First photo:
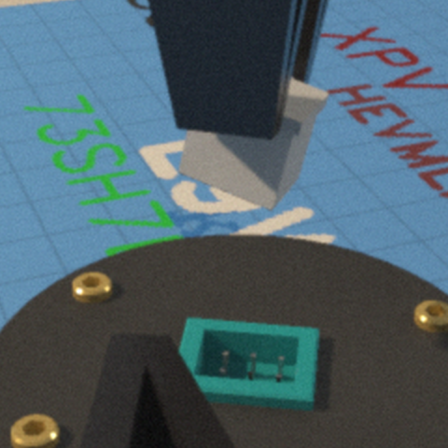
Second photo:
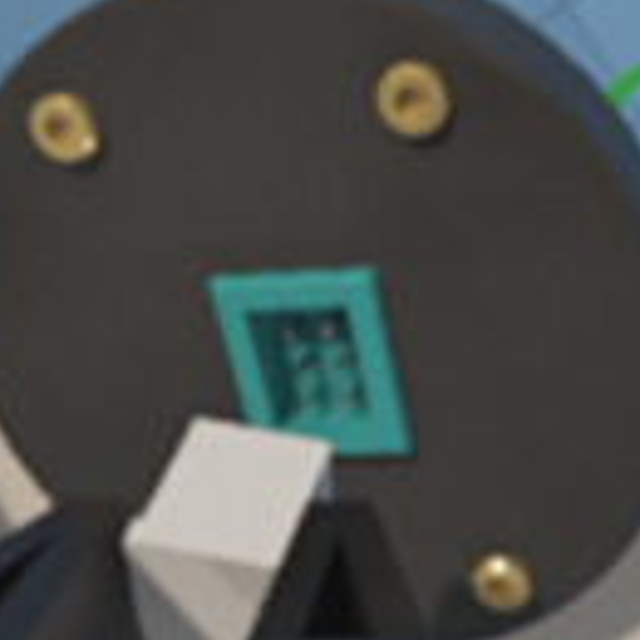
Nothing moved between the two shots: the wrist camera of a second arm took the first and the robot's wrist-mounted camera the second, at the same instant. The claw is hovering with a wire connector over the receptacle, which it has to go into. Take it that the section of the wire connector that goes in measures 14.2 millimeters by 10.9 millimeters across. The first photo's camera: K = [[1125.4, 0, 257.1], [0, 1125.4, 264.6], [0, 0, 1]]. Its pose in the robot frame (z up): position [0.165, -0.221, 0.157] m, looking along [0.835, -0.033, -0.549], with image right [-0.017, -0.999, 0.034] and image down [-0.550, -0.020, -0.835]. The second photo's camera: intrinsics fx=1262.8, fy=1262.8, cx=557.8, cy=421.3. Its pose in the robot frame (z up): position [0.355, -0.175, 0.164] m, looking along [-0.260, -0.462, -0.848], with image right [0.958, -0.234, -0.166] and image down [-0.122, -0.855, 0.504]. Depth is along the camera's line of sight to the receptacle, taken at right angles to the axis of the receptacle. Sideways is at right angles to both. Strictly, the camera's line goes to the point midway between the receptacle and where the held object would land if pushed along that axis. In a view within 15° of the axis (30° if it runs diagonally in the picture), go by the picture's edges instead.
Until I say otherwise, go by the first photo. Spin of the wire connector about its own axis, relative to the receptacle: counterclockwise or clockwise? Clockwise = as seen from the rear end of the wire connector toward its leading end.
clockwise
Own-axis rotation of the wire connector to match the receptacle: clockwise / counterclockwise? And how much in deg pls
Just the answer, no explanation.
counterclockwise, 15.8°
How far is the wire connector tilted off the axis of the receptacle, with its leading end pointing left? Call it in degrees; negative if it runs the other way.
11.1
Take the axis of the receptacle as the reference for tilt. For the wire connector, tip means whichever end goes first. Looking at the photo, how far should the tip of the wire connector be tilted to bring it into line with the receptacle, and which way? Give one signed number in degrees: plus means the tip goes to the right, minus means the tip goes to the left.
11.1°
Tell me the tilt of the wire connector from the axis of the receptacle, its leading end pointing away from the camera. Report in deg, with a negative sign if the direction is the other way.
1.0
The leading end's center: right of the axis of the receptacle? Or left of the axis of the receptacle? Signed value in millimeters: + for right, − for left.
-2.1
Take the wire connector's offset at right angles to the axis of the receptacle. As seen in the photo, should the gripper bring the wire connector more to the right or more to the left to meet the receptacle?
It should bring it more to the right.
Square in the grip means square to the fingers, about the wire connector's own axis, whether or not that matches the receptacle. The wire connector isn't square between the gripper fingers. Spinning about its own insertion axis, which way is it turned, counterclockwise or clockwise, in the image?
clockwise
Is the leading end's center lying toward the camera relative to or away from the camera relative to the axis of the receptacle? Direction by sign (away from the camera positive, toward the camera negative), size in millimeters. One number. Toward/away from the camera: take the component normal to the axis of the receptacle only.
6.4
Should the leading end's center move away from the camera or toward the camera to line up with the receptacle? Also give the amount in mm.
toward, 6.4 mm
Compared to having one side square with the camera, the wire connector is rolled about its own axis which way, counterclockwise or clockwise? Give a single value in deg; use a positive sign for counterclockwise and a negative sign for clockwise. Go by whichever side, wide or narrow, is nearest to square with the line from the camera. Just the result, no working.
-15.1
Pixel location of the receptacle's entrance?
[247, 355]
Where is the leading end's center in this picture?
[239, 177]
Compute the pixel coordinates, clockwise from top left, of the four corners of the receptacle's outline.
[203, 328], [299, 337], [294, 384], [193, 375]
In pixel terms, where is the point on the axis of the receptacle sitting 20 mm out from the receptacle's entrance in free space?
[251, 241]
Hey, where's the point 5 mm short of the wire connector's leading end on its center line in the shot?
[247, 146]
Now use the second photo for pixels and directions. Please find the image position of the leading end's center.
[268, 490]
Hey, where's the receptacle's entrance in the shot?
[310, 371]
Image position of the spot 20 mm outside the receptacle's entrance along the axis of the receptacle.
[237, 475]
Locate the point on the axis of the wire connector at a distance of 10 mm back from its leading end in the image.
[228, 579]
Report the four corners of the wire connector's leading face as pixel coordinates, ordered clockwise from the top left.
[198, 416], [331, 441], [332, 557], [210, 534]
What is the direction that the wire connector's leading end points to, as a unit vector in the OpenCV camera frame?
[0.14, -0.66, 0.74]
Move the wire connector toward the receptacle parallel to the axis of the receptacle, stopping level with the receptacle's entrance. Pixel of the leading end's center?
[362, 347]
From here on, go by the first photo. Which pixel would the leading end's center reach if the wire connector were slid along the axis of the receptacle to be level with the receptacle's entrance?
[234, 329]
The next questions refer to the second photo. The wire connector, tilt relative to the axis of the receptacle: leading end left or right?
left
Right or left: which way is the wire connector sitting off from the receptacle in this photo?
right
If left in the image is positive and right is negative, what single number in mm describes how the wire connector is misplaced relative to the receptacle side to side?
-2.9 mm
